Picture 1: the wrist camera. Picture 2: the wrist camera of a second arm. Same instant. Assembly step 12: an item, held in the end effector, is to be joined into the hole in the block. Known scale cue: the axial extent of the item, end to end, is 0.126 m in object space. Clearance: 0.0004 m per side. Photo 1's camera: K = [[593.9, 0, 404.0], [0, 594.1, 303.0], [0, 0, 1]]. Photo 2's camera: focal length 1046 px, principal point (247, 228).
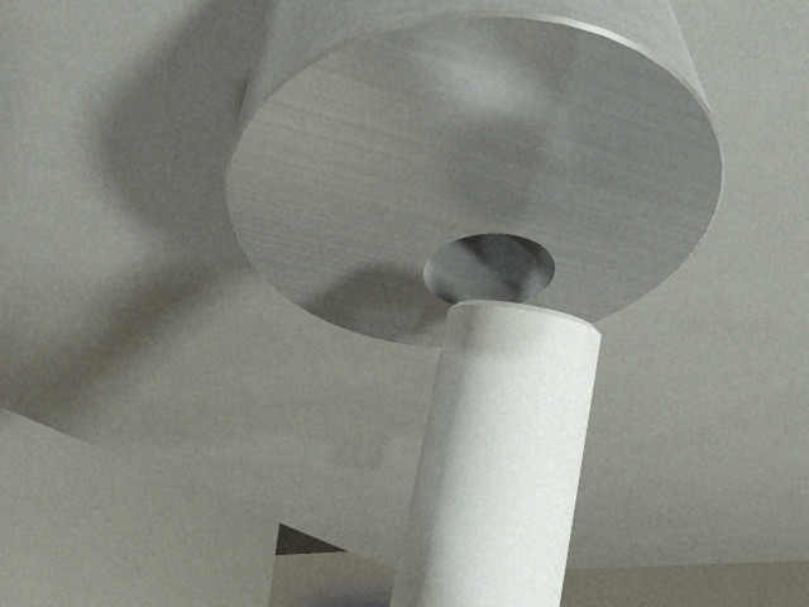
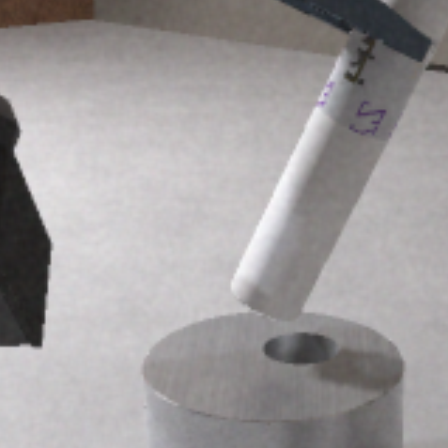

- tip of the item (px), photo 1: (523, 317)
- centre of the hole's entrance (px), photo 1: (488, 274)
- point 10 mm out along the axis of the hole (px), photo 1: (491, 321)
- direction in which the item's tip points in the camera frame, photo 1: [0.20, -0.97, 0.16]
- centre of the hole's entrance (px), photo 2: (301, 348)
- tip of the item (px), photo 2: (263, 301)
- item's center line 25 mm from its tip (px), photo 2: (298, 232)
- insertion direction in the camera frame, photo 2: [0.02, 0.95, 0.30]
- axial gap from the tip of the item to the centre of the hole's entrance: 16 mm
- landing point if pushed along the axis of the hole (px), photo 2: (264, 348)
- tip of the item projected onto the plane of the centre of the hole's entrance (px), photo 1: (516, 237)

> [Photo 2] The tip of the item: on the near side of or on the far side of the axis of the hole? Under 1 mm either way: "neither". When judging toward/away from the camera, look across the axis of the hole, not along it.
neither

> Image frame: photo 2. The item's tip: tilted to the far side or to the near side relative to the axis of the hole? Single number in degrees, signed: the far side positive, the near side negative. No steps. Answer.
4

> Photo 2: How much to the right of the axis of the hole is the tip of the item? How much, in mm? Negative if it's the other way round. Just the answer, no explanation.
-11

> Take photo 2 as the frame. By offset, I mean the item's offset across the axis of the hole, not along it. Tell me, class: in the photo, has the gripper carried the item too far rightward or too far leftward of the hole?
It has carried it too far leftward.

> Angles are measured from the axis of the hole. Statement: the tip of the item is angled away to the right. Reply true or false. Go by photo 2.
false

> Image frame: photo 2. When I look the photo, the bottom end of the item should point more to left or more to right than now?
right
